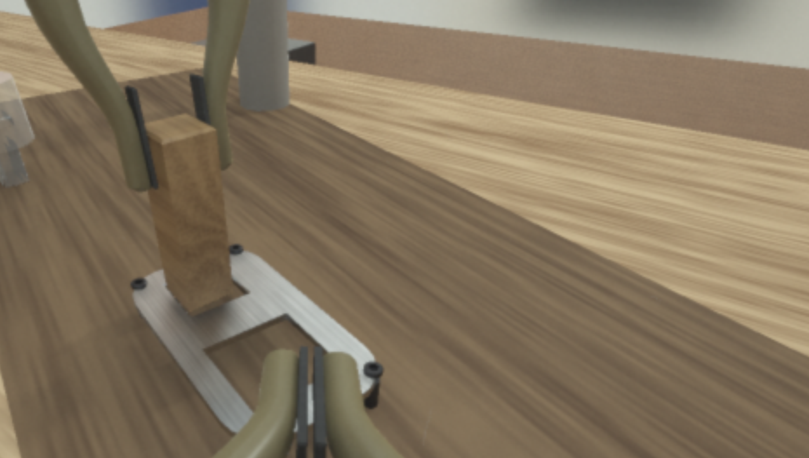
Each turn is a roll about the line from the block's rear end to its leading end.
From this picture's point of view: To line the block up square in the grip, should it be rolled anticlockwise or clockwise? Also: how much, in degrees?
5.2° clockwise
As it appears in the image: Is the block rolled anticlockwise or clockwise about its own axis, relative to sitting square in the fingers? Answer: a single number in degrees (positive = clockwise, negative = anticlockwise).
-5.2
